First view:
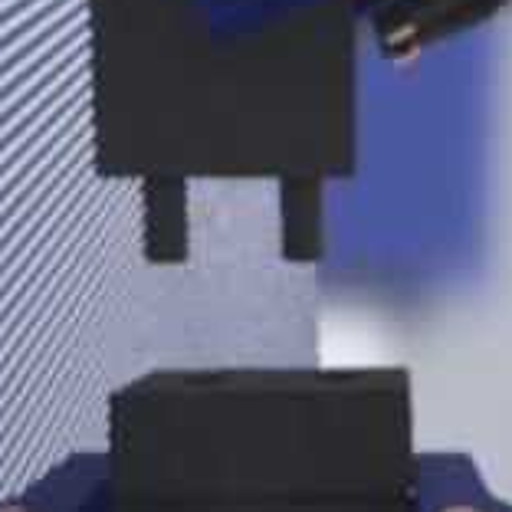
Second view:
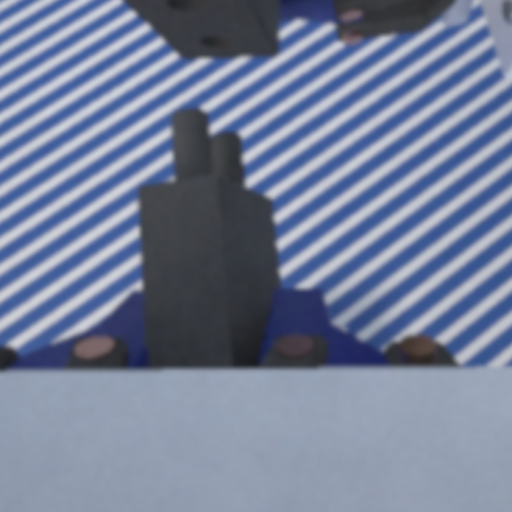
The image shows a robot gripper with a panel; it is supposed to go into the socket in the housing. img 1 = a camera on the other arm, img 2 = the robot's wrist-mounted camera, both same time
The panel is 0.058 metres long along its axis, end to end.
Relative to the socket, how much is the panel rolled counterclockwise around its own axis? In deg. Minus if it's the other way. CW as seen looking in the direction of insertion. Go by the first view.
4

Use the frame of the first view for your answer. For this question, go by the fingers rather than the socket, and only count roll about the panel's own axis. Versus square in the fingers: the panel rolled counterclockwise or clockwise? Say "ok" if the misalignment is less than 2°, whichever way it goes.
Counterclockwise

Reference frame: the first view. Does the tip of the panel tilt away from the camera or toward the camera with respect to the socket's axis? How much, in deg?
7° away

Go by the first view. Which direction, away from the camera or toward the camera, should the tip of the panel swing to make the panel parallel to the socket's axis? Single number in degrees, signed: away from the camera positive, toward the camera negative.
-7
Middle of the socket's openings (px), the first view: (271, 378)
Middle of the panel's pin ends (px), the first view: (234, 260)
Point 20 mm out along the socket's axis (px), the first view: (271, 228)
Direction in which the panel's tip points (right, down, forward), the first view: [0.00, 1.00, 0.09]
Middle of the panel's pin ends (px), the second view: (208, 124)
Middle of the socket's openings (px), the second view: (203, 24)
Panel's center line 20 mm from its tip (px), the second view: (218, 246)
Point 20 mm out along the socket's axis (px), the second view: (197, 144)
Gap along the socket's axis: 15.7 mm
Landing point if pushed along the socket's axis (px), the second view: (212, 34)
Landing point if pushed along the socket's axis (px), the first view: (234, 379)
